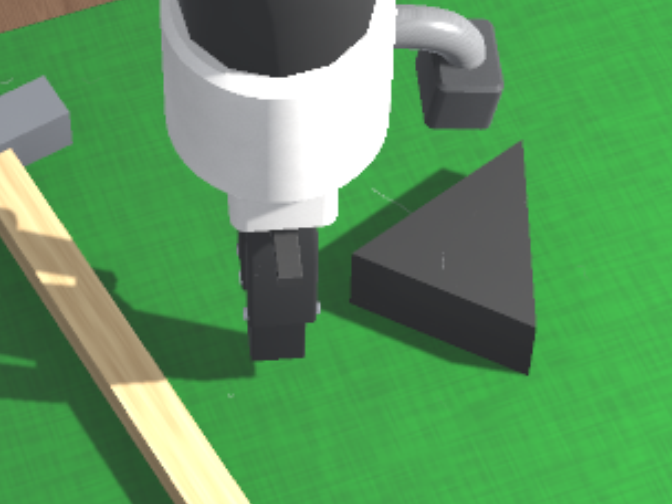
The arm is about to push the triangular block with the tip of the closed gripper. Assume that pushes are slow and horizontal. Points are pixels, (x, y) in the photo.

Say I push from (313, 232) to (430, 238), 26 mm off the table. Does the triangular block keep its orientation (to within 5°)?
No.
